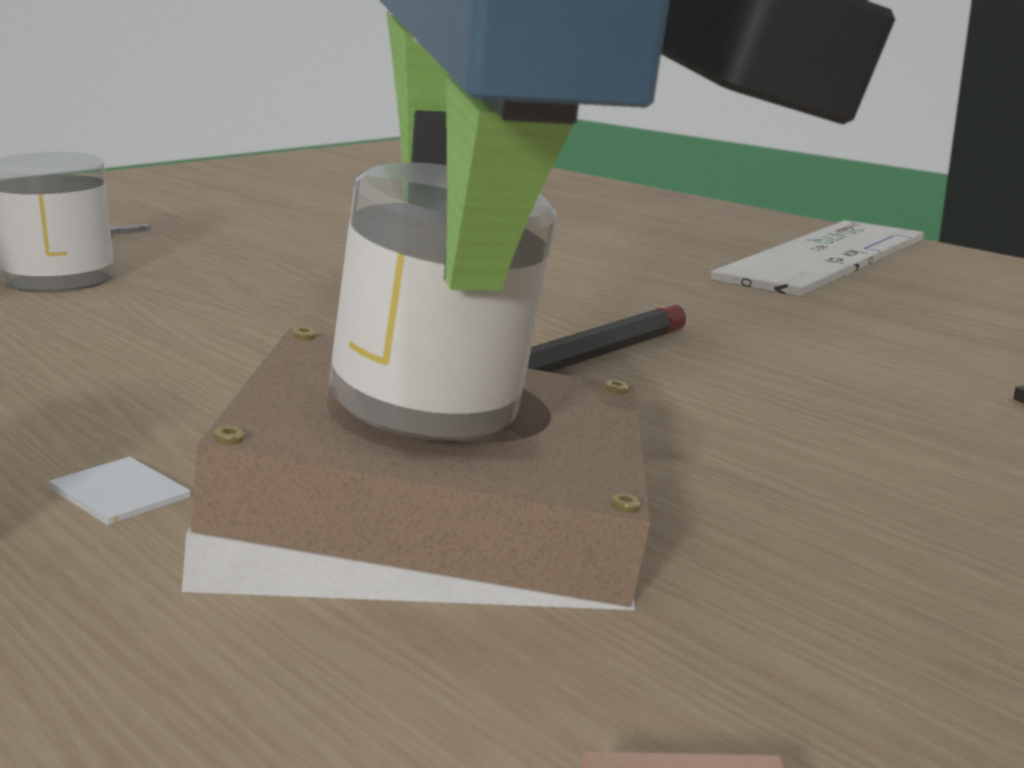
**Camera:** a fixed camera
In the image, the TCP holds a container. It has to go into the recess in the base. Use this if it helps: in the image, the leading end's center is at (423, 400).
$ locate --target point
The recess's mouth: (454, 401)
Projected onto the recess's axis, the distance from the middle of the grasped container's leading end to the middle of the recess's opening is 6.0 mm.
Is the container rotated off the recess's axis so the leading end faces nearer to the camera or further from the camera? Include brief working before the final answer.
Leading end at (423, 400)
30 mm back along its center line: (442, 284)
If it were straight, that would be at (440, 282)
The difference has a component of 1.9 px nearer to the camera
At about 1.16 px/mm, that's 1.9 / 1.16 = 1.6 mm
Its rear end leans asin(1.6 / 30) = 3° that way, so its leading end points further from the camera
=> Further
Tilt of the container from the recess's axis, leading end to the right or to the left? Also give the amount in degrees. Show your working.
Leading end at (423, 400)
30 mm back along its center line: (442, 284)
If it were straight, that would be at (440, 282)
The difference has a component of 2.1 px to the right
At about 4.28 px/mm, that's 2.1 / 4.28 = 0.5 mm
Its rear end leans asin(0.5 / 30) = 1° that way, so its leading end points to the left
=> Left, 1°
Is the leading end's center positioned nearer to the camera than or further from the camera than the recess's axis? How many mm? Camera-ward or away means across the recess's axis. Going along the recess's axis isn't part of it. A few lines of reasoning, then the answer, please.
Leading end at (423, 400), recess at (454, 401)
Gap along the axis ≈ 6.0 mm
Pushed straight in, it lands at (420, 422)
Its miss has a component of 25.7 px nearer to the camera
Scale that way ≈ 1.47 px/mm
Offset = 25.7 / 1.47 = 17.5 mm
=> Nearer, 17.5 mm
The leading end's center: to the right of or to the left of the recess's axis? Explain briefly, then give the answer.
Leading end at (423, 400), recess at (454, 401)
Gap along the axis ≈ 6.0 mm
Pushed straight in, it lands at (420, 422)
Its miss has a component of 30.1 px to the left
Scale that way ≈ 3.97 px/mm
Offset = 30.1 / 3.97 = 7.6 mm
=> Left
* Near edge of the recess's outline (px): (449, 439)
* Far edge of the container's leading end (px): (429, 367)
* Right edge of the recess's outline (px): (550, 416)
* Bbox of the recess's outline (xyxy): [355, 366, 550, 442]
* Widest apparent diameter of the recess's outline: 197 px
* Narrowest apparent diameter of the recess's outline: 71 px
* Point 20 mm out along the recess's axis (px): (465, 328)
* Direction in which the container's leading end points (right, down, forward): [-0.17, 0.90, 0.39]
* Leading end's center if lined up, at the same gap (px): (457, 380)
